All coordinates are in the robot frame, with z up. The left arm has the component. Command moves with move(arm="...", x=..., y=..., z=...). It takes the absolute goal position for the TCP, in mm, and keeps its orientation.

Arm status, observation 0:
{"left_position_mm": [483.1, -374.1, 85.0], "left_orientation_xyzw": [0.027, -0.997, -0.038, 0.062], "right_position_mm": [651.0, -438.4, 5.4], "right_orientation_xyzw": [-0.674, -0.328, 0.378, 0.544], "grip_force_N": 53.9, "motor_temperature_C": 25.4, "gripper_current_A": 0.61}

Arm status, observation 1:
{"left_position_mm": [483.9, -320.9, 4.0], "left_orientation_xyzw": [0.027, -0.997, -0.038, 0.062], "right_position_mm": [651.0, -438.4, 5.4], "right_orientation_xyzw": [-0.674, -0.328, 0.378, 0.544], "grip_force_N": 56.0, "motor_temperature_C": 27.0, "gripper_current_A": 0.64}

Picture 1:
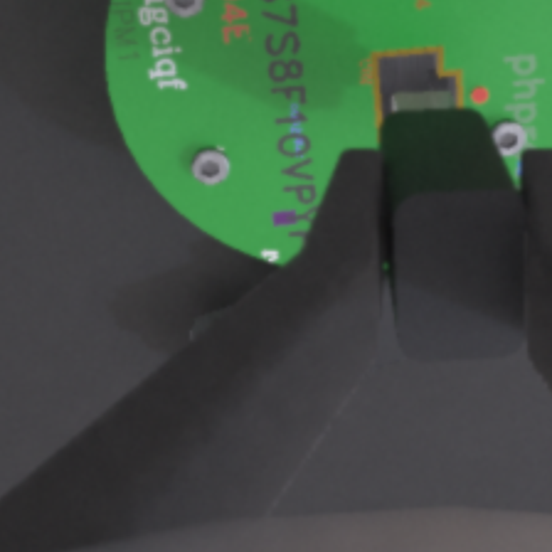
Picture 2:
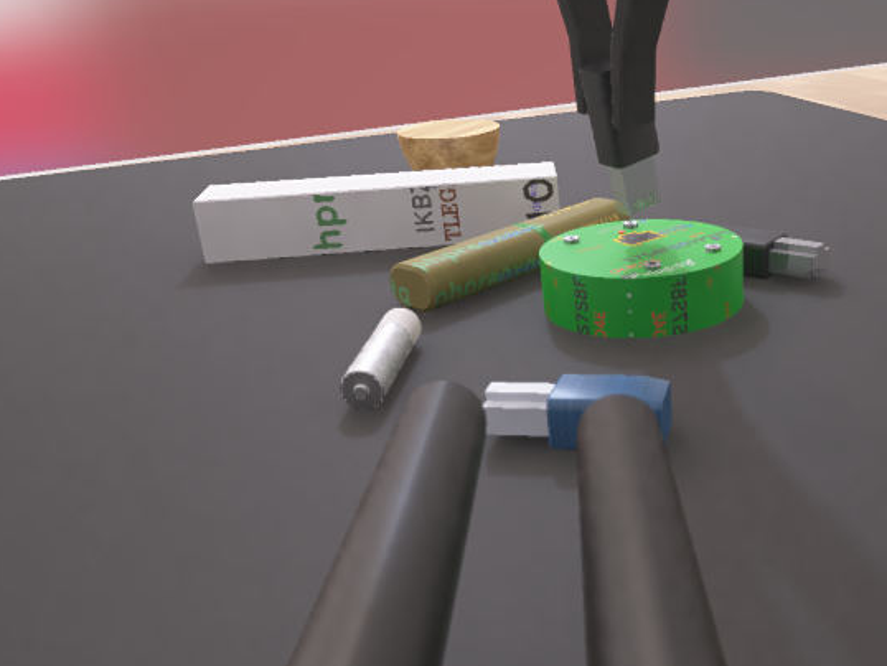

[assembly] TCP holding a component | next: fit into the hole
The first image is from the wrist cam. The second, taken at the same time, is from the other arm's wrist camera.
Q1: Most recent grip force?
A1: 56.0 N
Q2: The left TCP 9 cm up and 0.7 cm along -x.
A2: move(arm="left", x=476.9, y=-320.9, z=94.0)
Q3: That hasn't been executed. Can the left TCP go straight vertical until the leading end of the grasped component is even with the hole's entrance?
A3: move(arm="left", x=483.9, y=-320.9, z=-5.1)
